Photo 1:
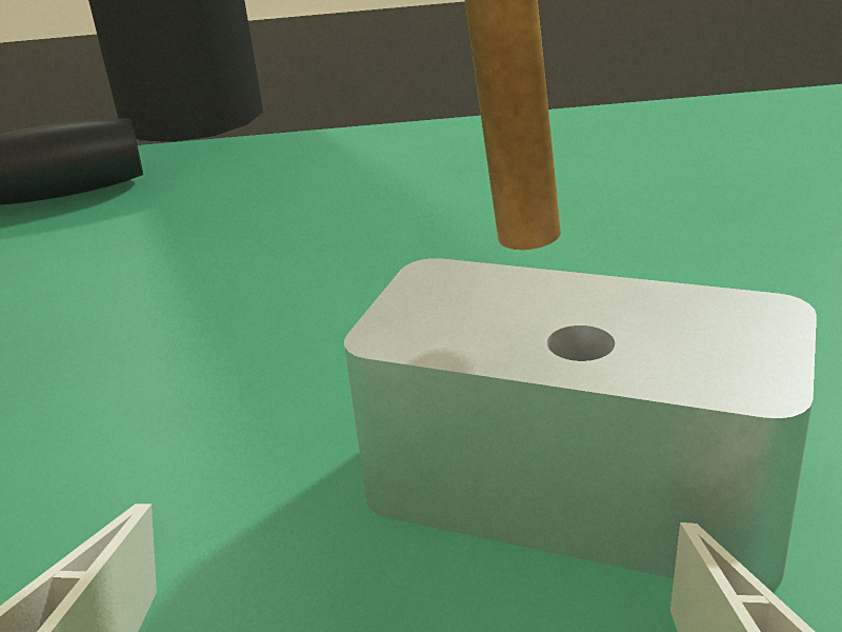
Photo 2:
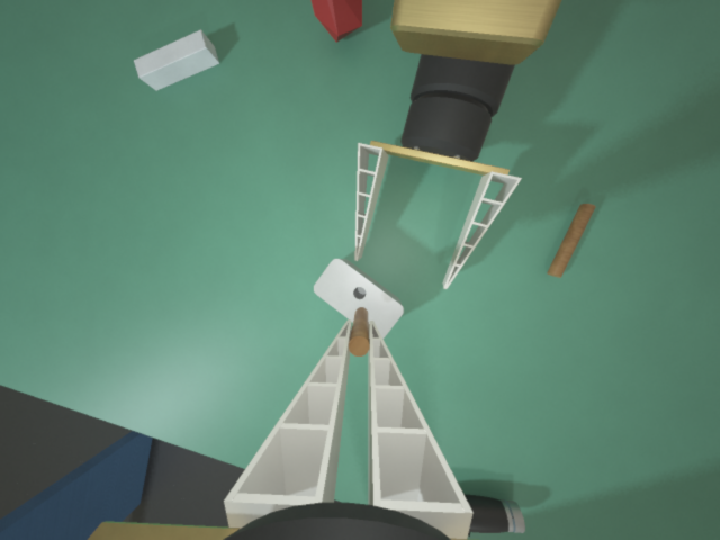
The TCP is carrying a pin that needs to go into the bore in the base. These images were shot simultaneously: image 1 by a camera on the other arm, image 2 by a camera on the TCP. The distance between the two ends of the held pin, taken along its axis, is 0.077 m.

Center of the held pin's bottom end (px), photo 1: (529, 235)
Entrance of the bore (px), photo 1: (580, 342)
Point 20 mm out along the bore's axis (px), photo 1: (581, 249)
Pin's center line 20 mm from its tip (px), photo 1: (517, 139)
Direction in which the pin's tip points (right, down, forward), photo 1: [0.17, 0.85, 0.50]
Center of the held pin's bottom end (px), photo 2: (361, 313)
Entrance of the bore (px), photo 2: (359, 293)
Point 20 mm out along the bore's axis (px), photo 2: (357, 296)
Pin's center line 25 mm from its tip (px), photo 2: (361, 321)
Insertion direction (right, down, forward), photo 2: [0.10, -0.05, 0.99]
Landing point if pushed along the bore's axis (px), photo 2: (363, 309)
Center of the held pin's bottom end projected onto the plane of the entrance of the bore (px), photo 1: (530, 306)

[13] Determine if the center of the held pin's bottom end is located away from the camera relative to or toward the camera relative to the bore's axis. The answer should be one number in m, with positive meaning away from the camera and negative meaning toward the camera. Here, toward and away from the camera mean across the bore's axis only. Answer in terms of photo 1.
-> 0.0141

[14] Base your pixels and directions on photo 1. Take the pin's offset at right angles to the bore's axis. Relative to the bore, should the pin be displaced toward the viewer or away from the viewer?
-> Toward the viewer

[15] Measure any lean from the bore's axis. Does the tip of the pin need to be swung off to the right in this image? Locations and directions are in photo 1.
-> No.

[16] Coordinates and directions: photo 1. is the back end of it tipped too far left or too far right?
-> left

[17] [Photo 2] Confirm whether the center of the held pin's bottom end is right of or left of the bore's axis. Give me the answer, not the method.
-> Right

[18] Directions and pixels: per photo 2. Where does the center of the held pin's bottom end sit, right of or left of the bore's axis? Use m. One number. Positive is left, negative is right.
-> -0.0037
